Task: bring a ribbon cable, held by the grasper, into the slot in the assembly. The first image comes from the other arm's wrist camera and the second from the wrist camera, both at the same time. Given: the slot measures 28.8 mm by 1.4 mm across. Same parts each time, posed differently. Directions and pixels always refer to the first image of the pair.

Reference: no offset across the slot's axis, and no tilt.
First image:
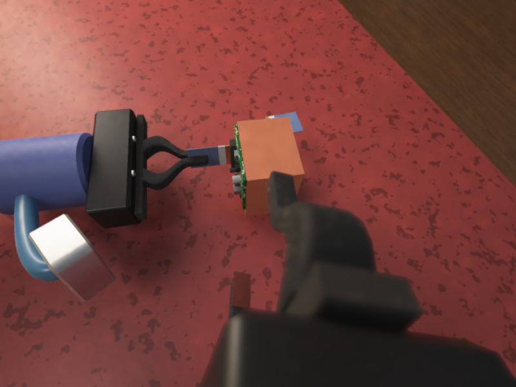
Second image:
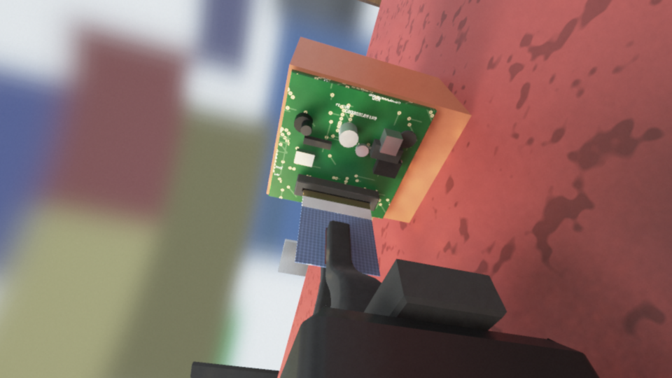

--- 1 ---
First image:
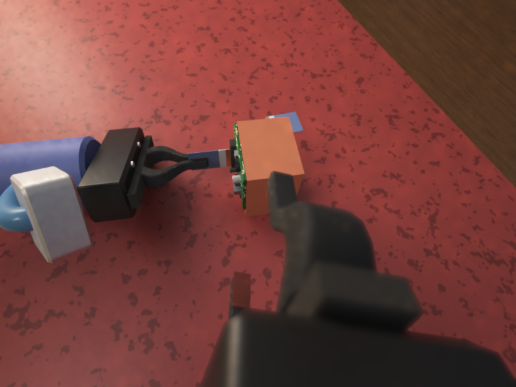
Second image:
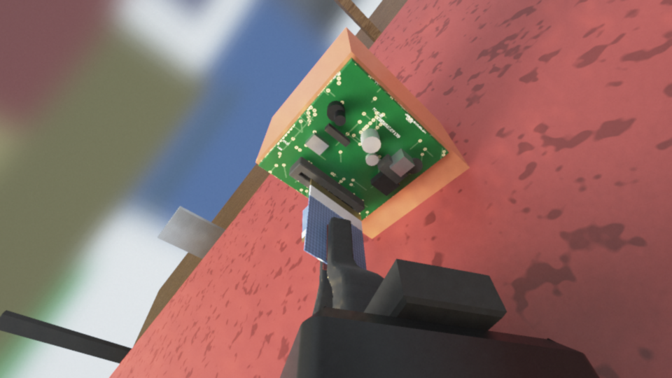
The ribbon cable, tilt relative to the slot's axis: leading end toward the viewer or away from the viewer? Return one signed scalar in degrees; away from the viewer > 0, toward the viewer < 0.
0

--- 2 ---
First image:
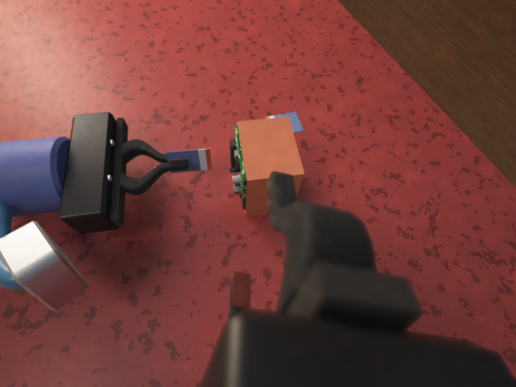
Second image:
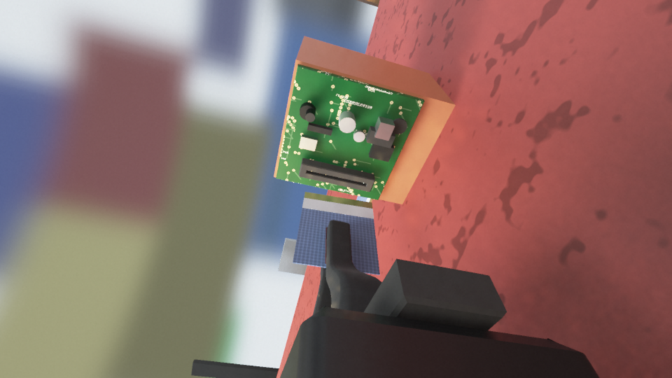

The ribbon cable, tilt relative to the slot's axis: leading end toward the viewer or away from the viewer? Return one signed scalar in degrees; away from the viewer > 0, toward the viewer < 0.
2

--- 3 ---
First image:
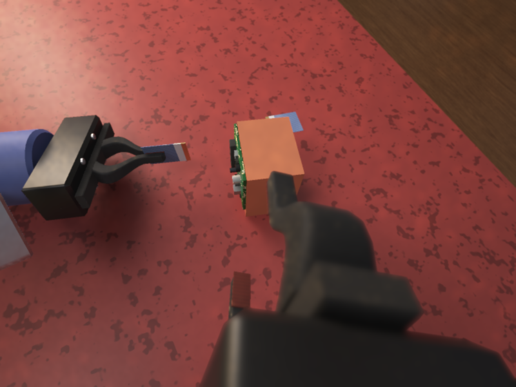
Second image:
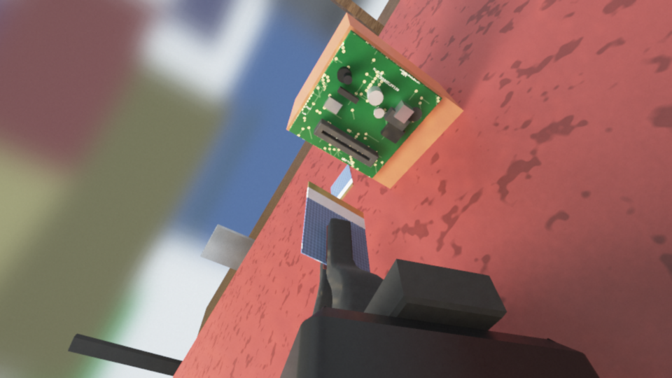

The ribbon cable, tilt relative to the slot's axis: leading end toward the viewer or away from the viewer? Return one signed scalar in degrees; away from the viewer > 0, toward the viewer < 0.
-1

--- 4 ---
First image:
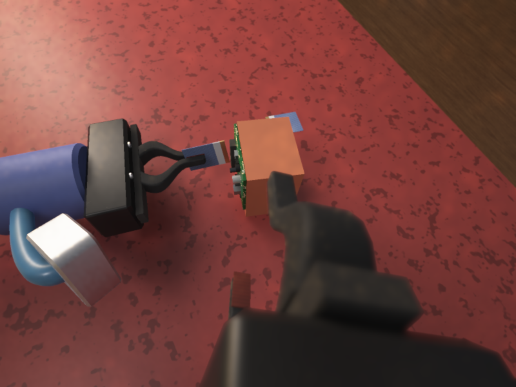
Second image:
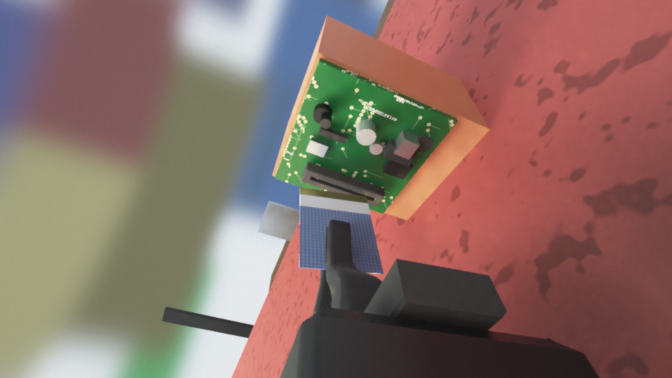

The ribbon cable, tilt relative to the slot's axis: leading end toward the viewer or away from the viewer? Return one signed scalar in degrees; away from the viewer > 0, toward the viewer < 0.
-4
